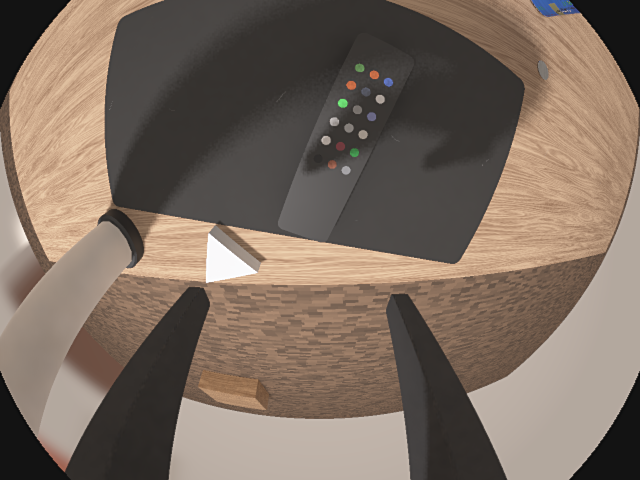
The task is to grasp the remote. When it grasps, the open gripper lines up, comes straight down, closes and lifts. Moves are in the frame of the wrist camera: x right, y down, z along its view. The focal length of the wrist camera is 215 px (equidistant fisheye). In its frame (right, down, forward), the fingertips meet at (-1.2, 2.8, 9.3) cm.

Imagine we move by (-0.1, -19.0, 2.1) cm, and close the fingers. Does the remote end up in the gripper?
No
